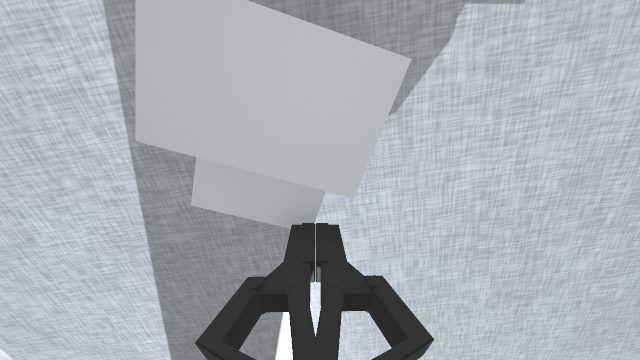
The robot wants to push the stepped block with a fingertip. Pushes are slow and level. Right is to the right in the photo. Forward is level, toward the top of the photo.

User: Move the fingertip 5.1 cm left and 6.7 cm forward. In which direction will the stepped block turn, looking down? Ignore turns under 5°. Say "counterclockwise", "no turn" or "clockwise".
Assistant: clockwise

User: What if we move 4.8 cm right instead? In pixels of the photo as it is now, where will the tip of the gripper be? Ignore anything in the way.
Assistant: [413, 232]
